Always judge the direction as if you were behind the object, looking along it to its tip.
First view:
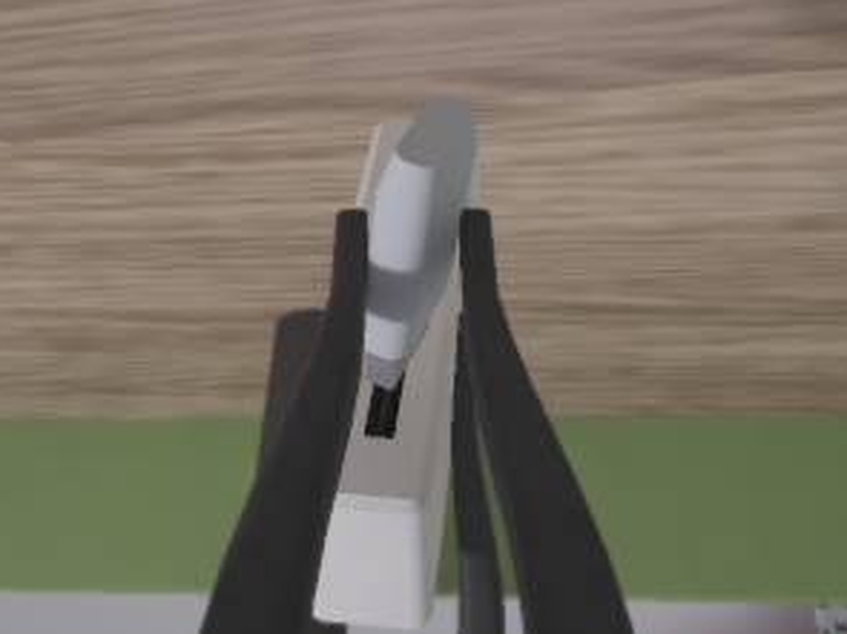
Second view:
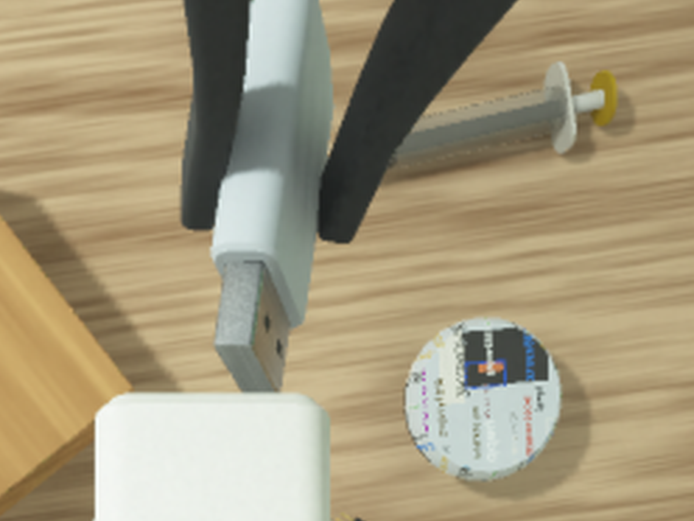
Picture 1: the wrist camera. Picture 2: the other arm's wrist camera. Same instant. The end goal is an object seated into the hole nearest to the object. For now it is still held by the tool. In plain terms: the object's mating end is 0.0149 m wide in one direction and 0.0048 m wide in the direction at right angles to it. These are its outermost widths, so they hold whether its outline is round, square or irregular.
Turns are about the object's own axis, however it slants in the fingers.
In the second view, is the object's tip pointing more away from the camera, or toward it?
toward
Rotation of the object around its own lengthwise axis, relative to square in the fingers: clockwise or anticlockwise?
clockwise
